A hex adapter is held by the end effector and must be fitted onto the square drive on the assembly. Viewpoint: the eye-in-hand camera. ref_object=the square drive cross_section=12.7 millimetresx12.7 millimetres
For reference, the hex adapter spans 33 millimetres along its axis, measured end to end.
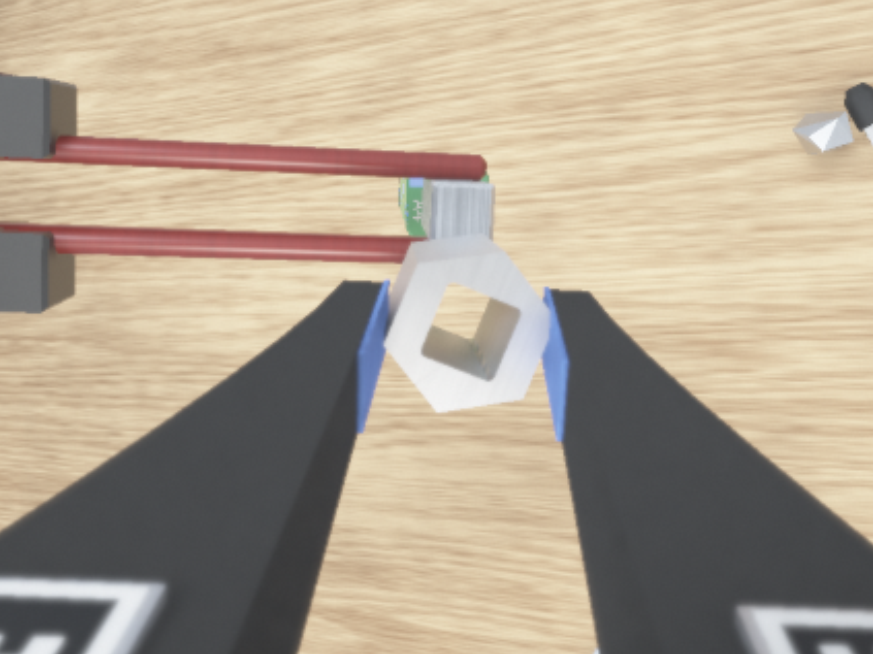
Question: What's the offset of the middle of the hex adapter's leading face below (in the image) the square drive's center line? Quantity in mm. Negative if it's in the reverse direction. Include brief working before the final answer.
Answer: Leading end at (454, 298), square drive at (463, 214)
Gap along the axis ≈ 0.2 mm
Pushed straight on, it lands at (454, 298)
Its miss has a component of 83.4 px toward the bottom of the picture
Scale that way ≈ 4.98 px/mm
Offset = 83.4 / 4.98 = 16.7 mm
Final answer: 16.7
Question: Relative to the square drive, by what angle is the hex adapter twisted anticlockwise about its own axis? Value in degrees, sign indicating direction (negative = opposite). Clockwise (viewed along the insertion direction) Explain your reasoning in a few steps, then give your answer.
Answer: Across its leading end, its midline runs from (428, 359) to (480, 236)
Matched to the square drive, that would run from (451, 364) to (457, 231)
So it's rolled about 20° clockwise
Final answer: -20
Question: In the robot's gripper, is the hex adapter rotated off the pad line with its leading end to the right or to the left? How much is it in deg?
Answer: left, 6 degrees
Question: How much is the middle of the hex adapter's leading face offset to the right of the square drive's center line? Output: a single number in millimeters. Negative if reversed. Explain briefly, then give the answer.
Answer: Leading end at (454, 298), square drive at (463, 214)
Gap along the axis ≈ 0.2 mm
Pushed straight on, it lands at (454, 298)
Its miss has a component of 8.7 px to the left
Scale that way ≈ 5.0 px/mm
Offset = 8.7 / 5.0 = 1.7 mm
Final answer: -1.7
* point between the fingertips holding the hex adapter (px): (465, 315)
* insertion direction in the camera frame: [-0.12, -0.08, 0.99]
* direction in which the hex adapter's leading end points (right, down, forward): [-0.12, -0.08, 0.99]
